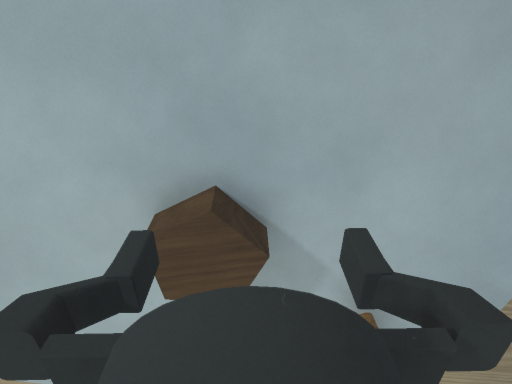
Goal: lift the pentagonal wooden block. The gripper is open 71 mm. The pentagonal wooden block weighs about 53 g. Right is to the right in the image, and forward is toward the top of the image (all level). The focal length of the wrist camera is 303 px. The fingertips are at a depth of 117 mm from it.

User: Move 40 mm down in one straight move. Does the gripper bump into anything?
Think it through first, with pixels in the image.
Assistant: Path of the gripper's tip: (249, 246) to (249, 196)
Height above the table: 65 mm to 25 mm
Nothing is in the way.
Answer: No

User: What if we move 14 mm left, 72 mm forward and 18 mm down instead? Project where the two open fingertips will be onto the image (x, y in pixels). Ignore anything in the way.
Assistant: (90, 32) and (312, 33)

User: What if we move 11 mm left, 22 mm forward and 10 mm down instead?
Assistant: (125, 185) and (313, 183)

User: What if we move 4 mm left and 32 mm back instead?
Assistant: (158, 306) and (322, 303)

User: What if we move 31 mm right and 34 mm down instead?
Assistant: (239, 201) and (384, 200)

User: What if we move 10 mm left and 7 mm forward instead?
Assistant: (125, 234) and (316, 232)

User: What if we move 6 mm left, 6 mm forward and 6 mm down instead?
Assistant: (143, 226) and (324, 224)

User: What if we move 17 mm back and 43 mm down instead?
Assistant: (183, 221) and (315, 220)

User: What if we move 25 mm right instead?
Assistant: (223, 246) and (406, 244)
